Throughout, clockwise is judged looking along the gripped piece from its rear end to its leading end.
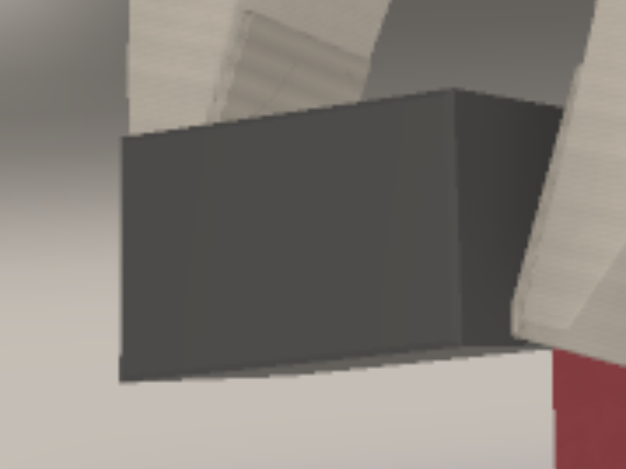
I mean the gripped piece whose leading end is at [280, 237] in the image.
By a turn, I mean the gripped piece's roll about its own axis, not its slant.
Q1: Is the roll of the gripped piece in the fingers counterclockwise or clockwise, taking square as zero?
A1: Clockwise
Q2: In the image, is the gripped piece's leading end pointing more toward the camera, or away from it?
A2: Toward
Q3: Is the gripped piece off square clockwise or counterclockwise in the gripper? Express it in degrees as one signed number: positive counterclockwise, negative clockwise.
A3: -16
